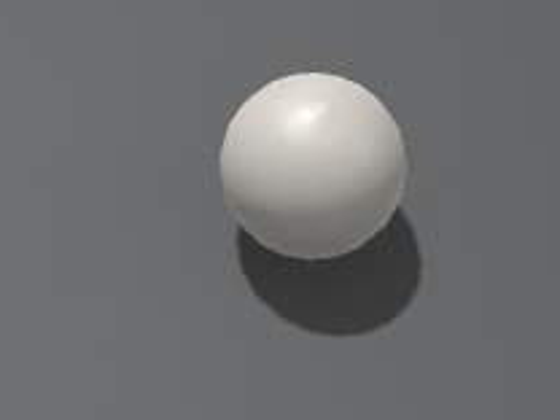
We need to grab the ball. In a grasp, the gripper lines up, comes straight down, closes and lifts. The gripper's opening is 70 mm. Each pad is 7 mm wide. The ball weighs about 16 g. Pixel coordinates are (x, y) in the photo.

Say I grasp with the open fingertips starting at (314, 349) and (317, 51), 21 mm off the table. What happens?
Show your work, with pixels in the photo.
Way in: clear.
The fingers overlap it by 15 mm from their tips.
Width at the pads: 35 mm
Once gripped, the pads press on it about 10° from head-on.
Weight: about 16 g
Center of mass: (312, 166), 1 mm horizontally from the middle of where it's gripped
The pads can hold that.
Answer: It's held firmly, and lifts cleanly.
